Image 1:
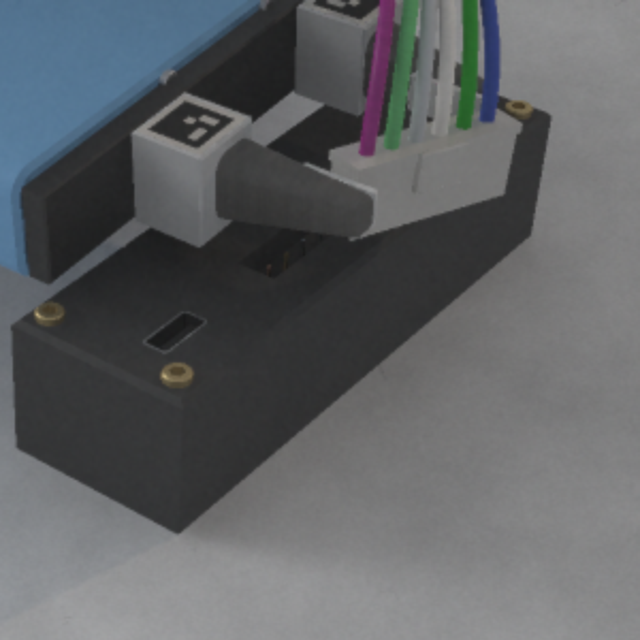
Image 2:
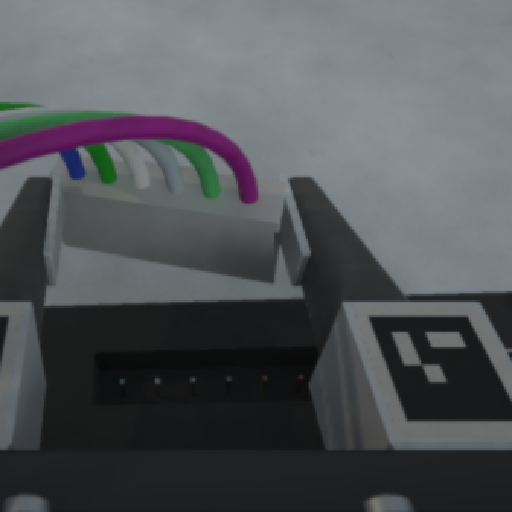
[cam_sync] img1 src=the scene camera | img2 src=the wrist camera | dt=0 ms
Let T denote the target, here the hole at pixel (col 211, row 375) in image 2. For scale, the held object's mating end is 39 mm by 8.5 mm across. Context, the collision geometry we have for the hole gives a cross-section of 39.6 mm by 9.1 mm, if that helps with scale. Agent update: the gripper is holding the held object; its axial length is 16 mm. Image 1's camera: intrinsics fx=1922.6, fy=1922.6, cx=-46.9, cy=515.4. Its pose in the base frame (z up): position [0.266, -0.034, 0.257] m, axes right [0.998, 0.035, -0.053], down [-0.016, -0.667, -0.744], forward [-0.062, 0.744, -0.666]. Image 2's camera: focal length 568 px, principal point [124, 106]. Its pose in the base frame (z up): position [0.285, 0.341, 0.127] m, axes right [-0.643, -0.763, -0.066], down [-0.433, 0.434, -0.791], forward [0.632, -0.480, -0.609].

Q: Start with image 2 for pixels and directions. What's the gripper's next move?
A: Tilt the held object's tail end 4.9° right, pivoting on its bottom. Turn it 18.4° counterclockwise, as seen from its tail end. Shift the held object 7.5 mm right and 19.0 mm toward the camera. Then guide it straight in.
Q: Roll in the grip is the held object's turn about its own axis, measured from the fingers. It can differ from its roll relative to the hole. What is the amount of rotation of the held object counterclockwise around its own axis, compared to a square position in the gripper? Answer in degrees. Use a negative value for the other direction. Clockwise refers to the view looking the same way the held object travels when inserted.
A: -18.9
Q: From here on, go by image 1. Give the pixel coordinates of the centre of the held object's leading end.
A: [414, 208]
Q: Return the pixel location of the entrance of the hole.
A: [312, 227]
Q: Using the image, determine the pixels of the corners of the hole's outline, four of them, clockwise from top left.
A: [237, 262], [348, 179], [384, 194], [274, 278]
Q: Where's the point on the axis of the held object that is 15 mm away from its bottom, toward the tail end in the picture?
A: [426, 141]
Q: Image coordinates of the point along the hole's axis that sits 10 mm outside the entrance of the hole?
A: [315, 186]
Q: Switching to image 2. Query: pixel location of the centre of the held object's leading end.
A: [168, 245]
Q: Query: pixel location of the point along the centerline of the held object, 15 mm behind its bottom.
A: [159, 189]
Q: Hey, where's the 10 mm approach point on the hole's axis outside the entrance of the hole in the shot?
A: [212, 342]
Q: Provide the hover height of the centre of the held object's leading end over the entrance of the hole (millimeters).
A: 9.4 mm
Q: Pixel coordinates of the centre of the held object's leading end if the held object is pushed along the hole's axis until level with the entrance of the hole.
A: [169, 276]
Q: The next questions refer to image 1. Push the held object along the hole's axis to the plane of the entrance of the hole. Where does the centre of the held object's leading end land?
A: [409, 248]
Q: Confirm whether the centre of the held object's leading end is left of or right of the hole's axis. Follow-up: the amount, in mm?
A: right, 19.9 mm
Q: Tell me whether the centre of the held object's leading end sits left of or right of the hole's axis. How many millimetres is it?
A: right, 19.9 mm
